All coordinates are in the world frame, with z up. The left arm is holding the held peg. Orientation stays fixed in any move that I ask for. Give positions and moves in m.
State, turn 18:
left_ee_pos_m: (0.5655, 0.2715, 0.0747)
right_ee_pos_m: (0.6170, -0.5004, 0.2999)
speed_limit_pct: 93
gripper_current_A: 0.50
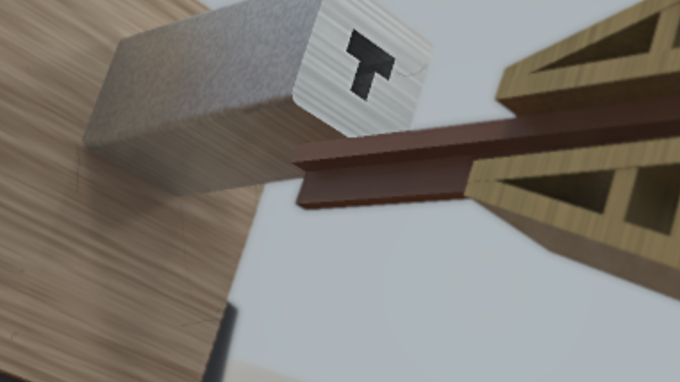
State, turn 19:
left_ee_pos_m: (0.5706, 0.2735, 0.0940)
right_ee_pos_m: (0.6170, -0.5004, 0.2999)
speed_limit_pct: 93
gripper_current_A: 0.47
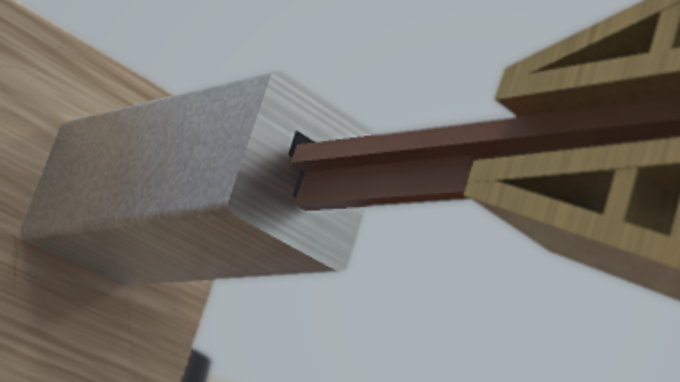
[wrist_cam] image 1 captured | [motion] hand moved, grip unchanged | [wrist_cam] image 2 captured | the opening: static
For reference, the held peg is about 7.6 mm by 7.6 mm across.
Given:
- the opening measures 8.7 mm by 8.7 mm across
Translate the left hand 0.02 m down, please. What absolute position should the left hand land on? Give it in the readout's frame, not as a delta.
(0.5706, 0.2735, 0.0740)
